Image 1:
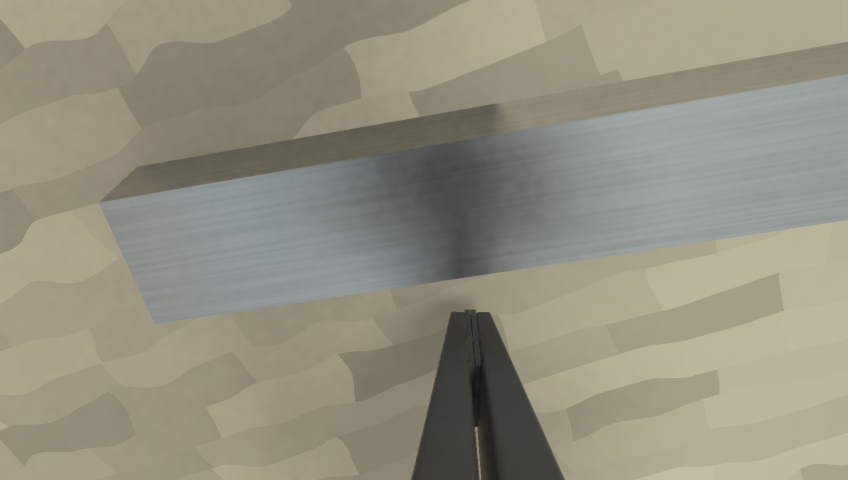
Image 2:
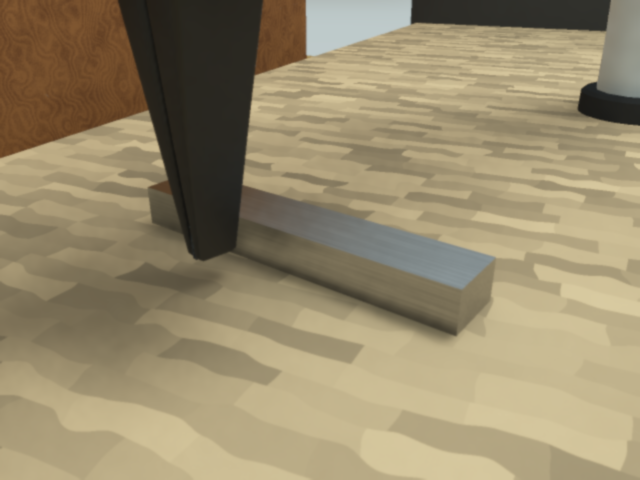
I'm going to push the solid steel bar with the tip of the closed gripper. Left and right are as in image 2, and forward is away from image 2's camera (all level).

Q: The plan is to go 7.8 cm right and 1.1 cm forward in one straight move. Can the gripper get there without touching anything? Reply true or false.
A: false
